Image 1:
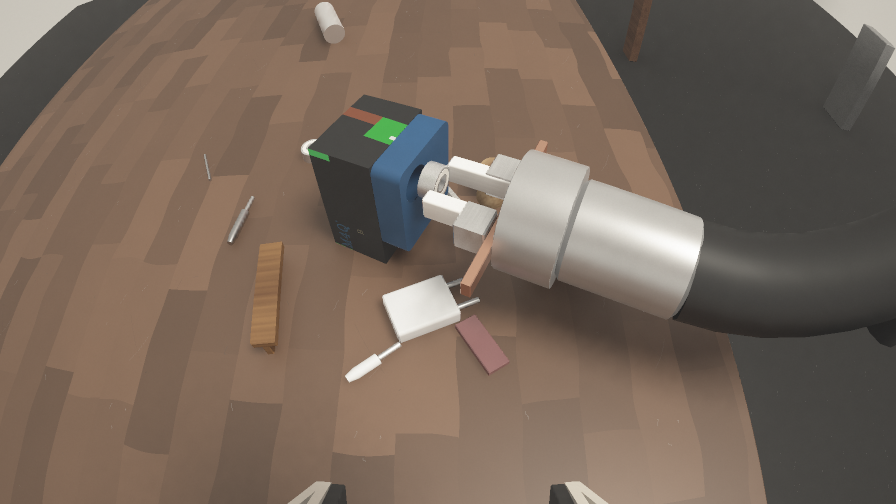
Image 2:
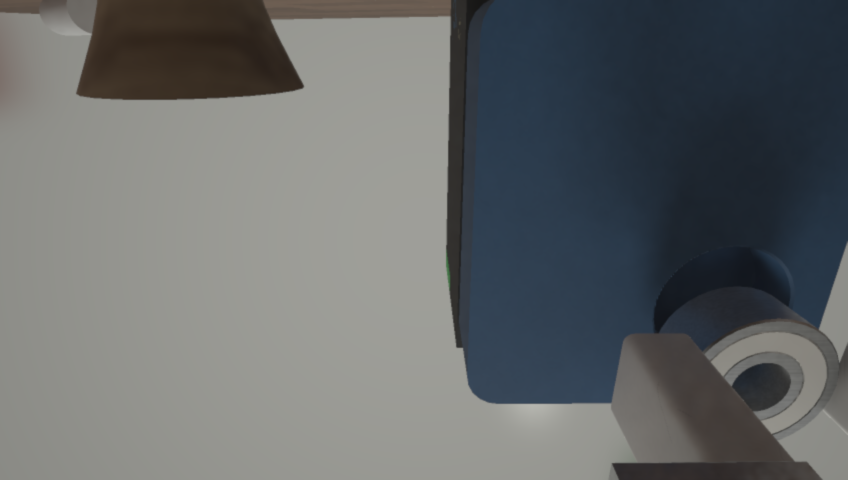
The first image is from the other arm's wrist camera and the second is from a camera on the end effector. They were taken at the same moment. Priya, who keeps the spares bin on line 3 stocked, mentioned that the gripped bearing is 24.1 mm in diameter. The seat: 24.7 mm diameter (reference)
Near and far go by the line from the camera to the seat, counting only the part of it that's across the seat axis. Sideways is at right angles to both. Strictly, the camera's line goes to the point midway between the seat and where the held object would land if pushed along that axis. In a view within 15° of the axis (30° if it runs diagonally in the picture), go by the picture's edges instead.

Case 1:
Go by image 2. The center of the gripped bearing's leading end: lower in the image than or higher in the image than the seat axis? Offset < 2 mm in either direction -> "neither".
Lower
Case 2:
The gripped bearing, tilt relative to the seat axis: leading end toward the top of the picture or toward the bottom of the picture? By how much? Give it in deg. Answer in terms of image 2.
0 deg
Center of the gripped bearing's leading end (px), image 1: [426, 179]
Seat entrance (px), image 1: [416, 183]
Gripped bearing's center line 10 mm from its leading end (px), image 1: [440, 183]
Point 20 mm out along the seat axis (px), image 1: [444, 193]
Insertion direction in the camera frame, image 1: [-0.90, -0.35, 0.27]
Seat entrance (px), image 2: [722, 310]
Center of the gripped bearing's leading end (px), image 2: [721, 348]
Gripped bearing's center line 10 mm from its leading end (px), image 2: [757, 384]
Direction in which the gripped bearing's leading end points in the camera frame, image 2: [-0.01, -0.37, 0.93]
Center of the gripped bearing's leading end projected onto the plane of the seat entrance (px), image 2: [703, 329]
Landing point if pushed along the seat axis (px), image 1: [417, 176]
